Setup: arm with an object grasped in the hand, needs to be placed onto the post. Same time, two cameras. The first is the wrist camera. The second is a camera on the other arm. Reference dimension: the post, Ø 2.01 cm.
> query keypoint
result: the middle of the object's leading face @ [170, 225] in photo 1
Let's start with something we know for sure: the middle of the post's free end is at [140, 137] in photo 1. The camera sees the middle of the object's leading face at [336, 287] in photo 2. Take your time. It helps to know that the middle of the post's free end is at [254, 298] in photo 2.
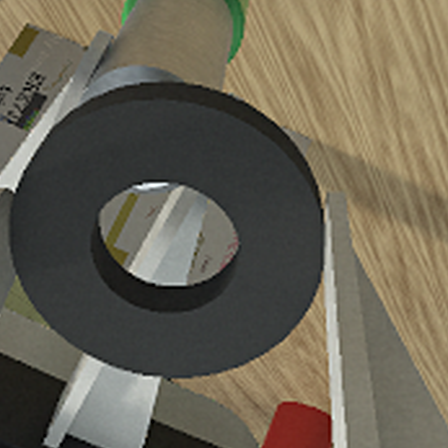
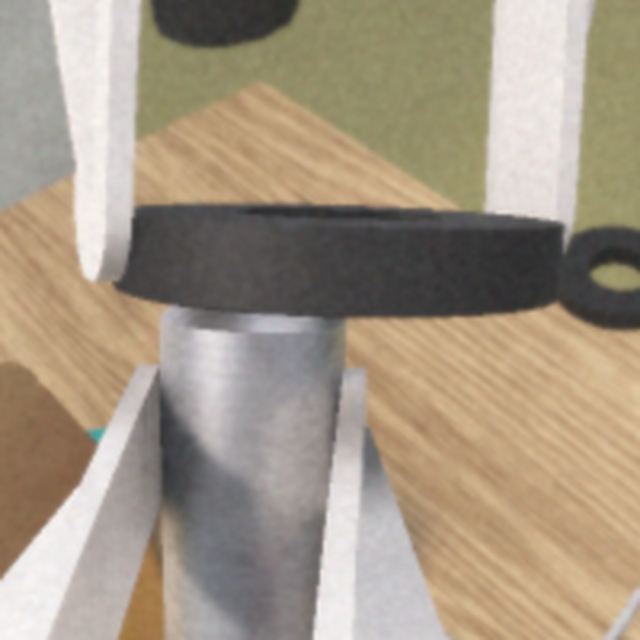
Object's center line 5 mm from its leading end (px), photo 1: [166, 242]
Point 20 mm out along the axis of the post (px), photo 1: [116, 203]
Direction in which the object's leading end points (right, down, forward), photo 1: [-0.02, -0.45, 0.89]
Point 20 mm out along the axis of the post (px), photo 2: [260, 111]
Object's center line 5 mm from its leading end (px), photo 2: [337, 237]
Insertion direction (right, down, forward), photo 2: [-0.05, 0.98, 0.18]
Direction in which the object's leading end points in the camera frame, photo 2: [-0.04, 0.98, 0.17]
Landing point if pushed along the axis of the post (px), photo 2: [335, 315]
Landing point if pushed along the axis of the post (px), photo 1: [172, 216]
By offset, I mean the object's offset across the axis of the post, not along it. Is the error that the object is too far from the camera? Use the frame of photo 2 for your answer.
No
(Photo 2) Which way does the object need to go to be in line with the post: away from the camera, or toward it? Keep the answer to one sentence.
It needs to go away from the camera.
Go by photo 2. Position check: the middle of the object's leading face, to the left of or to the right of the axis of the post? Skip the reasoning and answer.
Right
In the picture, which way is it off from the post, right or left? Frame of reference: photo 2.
right
